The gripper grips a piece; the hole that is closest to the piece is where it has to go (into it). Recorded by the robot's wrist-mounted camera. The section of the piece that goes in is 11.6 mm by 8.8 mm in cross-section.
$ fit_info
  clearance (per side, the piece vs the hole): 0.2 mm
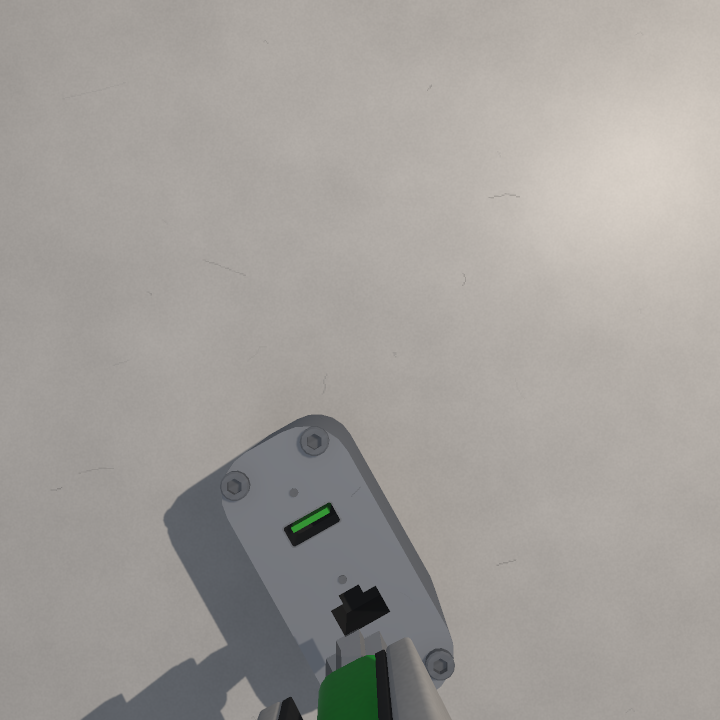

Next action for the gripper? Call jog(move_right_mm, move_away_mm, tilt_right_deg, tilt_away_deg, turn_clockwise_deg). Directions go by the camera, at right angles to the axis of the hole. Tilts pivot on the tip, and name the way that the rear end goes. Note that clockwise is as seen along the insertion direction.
jog(0.0, 0.0, -2, 0, -2)
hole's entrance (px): (360, 611)
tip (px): (360, 659)
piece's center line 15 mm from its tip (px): (363, 696)
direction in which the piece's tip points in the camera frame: [-0.03, 0.01, 1.00]
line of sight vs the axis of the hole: 20°
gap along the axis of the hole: 26 mm
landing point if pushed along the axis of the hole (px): (360, 611)
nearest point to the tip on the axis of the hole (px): (360, 659)
